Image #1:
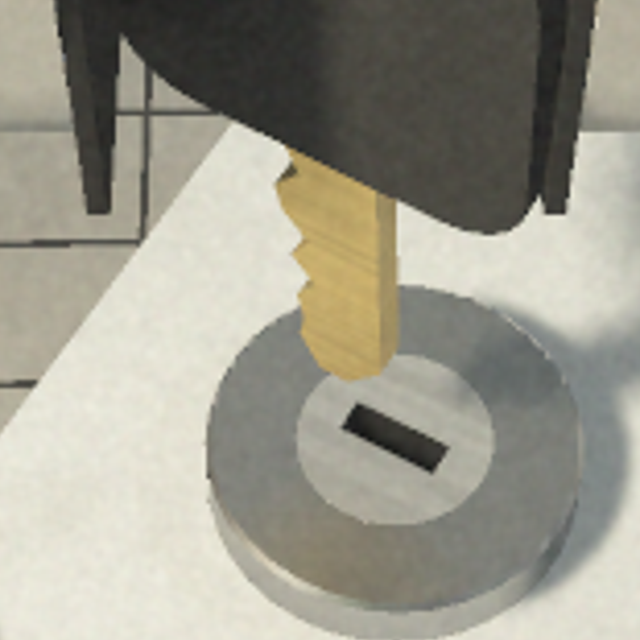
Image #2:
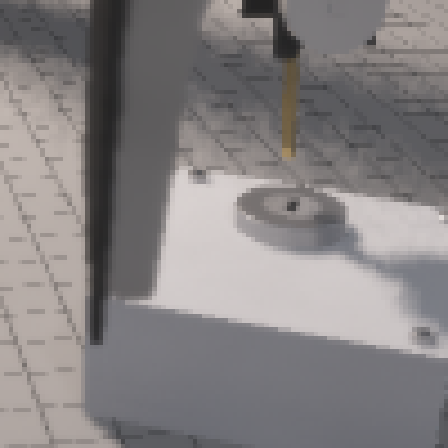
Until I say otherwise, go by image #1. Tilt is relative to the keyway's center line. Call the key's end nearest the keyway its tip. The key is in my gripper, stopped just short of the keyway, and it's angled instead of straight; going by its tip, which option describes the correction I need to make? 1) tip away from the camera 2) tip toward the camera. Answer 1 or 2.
2
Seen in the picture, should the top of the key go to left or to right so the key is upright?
right
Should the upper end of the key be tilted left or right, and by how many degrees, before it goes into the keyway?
Right, 2 degrees
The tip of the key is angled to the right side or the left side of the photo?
It is angled to the right side.
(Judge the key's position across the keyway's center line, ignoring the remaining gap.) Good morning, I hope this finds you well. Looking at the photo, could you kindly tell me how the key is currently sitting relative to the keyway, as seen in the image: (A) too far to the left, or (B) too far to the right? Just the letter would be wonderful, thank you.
A
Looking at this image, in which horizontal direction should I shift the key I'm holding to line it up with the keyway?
To the right.
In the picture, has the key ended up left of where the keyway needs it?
Yes
